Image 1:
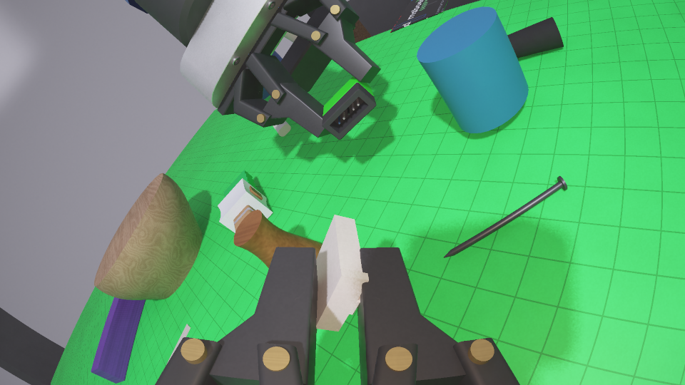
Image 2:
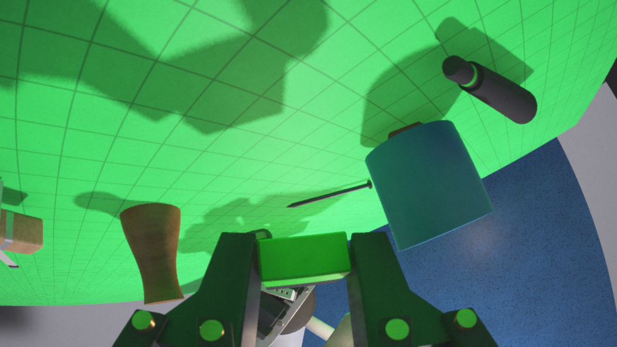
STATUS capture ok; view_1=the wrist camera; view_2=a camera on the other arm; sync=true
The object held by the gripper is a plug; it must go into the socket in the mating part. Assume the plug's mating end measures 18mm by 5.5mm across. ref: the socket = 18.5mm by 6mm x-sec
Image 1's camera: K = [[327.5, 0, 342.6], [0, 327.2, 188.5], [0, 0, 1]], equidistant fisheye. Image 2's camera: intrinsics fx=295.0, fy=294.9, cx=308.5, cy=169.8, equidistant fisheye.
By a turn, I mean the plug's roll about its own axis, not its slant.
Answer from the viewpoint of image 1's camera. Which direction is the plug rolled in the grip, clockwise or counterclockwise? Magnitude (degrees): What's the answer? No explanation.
clockwise, 18.7°
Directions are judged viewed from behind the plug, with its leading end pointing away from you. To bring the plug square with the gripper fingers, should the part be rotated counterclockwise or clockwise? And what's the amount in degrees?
counterclockwise, 18.7°
